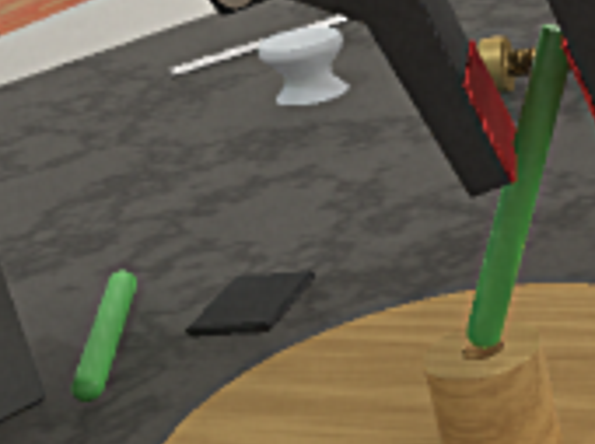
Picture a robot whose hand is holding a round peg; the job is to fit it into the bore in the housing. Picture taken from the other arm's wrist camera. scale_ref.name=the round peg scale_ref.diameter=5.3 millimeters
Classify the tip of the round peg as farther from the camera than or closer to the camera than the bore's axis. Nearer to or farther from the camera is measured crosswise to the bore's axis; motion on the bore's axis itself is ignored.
Closer
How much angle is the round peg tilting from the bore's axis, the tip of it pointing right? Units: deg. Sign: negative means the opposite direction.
-24
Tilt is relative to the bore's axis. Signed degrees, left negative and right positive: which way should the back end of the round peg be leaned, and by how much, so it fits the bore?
-24°
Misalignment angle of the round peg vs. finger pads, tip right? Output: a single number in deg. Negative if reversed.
-36
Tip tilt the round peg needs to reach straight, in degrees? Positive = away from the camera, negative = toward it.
+4°
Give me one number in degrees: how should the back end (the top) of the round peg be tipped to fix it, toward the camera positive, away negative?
+4°
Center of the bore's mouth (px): [482, 349]
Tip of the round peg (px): [480, 347]
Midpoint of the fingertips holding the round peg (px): [561, 140]
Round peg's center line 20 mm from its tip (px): [512, 221]
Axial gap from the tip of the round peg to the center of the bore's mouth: 2.5 mm
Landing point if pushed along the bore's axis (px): [483, 361]
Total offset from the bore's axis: 4.0 mm
